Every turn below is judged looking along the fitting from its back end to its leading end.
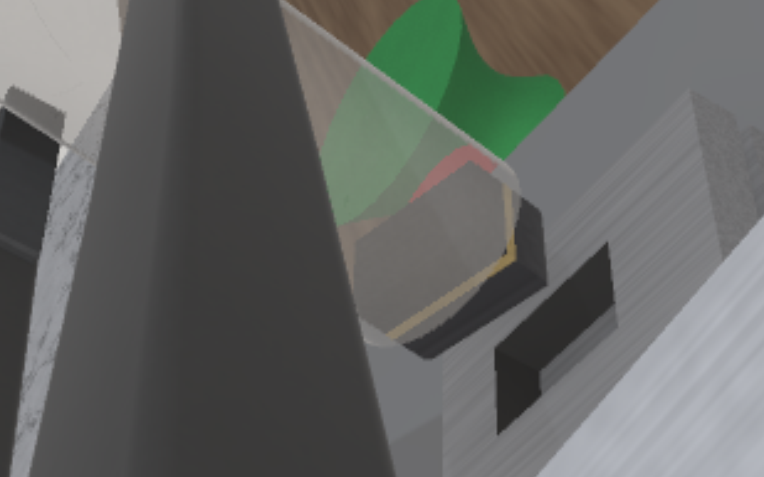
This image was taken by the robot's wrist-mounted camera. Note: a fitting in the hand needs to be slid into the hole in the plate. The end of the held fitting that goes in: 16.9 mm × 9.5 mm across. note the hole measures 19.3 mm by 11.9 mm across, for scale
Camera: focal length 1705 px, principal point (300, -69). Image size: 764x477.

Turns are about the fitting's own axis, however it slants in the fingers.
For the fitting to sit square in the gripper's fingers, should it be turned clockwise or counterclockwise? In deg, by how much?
Counterclockwise, 14°
